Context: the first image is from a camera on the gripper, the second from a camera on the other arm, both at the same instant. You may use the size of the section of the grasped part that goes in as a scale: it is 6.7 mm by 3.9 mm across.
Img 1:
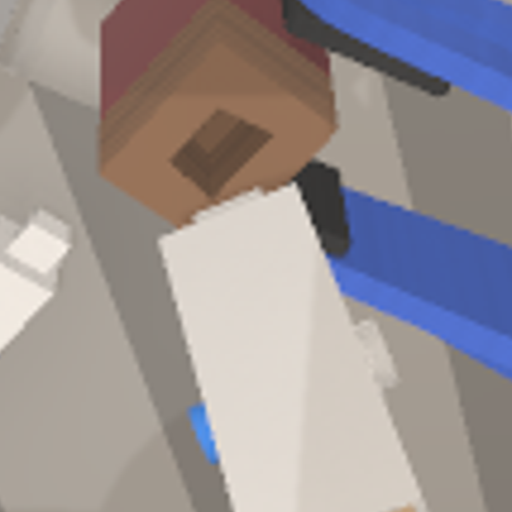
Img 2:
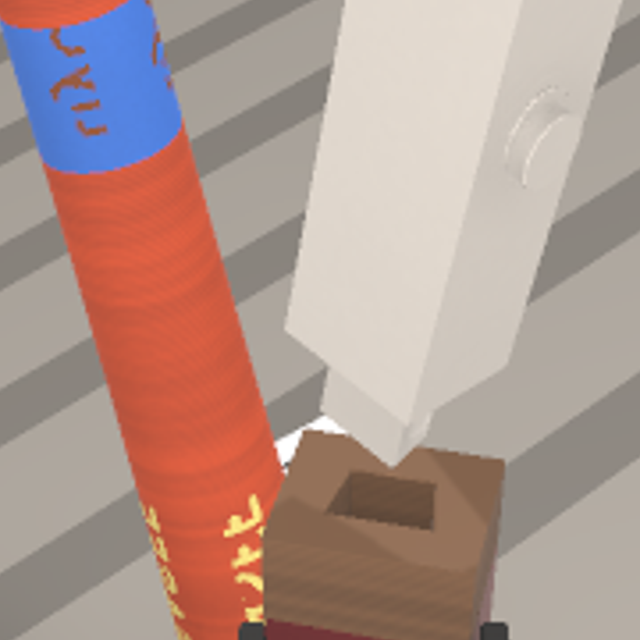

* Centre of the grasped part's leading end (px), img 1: [235, 222]
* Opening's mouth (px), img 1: [218, 152]
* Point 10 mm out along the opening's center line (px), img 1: [222, 224]
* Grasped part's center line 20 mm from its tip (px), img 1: [279, 350]
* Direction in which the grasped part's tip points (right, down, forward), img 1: [-0.21, -0.56, 0.80]
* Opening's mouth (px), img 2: [385, 497]
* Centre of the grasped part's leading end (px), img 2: [376, 428]
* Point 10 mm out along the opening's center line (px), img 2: [389, 384]
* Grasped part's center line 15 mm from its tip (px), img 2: [422, 243]
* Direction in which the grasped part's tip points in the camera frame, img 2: [-0.16, 0.65, 0.74]
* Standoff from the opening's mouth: 7.6 mm
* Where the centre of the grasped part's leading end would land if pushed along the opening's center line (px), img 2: [374, 513]
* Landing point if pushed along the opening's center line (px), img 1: [231, 168]

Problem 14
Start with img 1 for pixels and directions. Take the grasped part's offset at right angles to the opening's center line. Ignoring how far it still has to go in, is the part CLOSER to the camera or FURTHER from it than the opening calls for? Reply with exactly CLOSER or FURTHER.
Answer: FURTHER

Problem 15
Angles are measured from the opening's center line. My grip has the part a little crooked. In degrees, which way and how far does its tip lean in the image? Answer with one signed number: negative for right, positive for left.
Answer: 7°

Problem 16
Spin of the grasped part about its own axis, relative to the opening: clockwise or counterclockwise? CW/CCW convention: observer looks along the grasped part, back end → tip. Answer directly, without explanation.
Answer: Clockwise

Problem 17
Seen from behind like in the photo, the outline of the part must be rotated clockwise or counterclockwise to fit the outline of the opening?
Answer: counterclockwise

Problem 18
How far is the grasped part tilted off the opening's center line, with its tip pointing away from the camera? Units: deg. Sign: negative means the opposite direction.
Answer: 7

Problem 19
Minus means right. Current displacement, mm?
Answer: -1.0 mm

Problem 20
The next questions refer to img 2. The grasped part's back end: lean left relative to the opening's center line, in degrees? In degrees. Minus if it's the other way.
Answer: -10

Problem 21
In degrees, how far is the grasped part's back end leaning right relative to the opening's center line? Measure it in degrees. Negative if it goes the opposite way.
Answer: 10
